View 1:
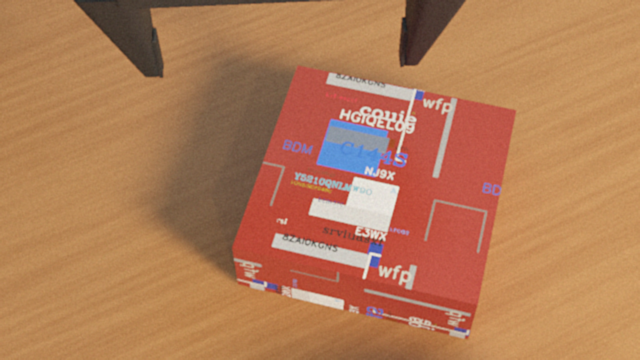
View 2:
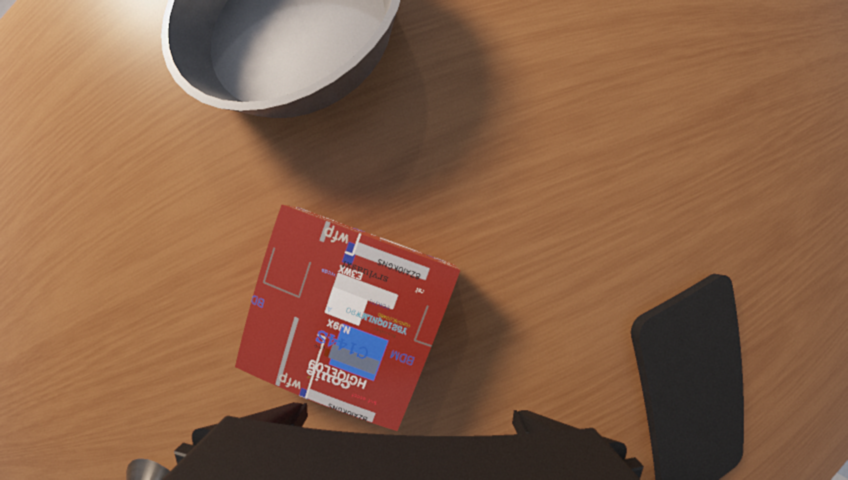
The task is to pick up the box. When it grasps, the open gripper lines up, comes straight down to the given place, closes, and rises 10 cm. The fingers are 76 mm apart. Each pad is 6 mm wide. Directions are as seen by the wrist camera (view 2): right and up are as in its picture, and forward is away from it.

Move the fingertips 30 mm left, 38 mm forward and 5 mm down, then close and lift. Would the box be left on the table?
Yes

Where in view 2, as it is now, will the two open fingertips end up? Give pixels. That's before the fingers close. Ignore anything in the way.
(271, 382) and (430, 394)

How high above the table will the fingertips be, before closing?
12 mm
